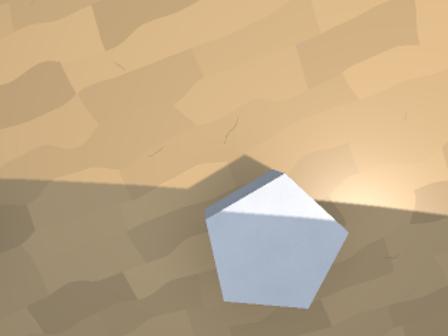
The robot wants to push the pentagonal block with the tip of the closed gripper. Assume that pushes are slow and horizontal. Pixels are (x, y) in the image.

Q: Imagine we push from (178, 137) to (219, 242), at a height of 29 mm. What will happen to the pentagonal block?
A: It slides, and turns counterclockwise by about 25° (seen from above).
